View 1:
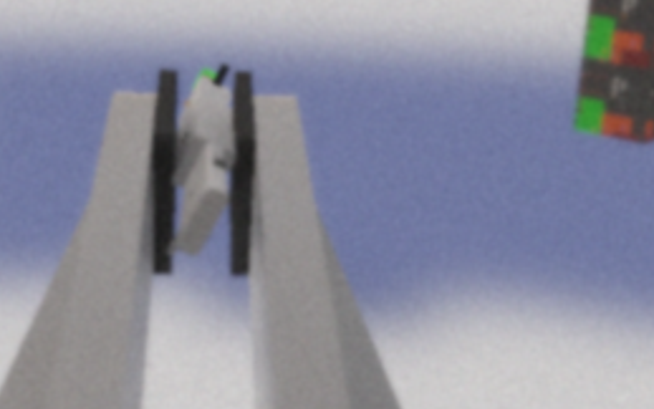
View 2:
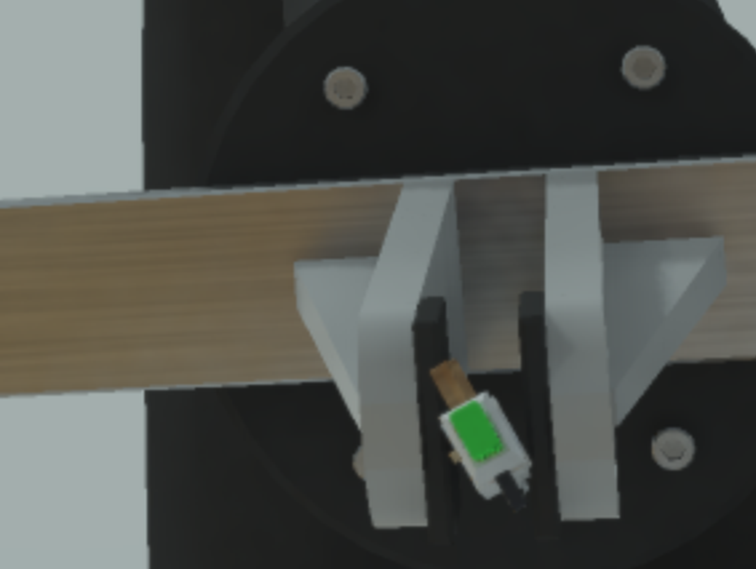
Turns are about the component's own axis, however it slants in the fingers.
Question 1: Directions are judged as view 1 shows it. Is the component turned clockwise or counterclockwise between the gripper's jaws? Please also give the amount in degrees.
Clockwise, 26°
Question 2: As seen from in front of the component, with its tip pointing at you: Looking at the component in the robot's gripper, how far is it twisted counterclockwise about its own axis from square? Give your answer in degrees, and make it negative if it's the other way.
26
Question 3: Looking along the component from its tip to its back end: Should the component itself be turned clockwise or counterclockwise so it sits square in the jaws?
Clockwise
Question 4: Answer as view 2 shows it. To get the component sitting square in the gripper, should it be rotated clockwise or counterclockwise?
Clockwise
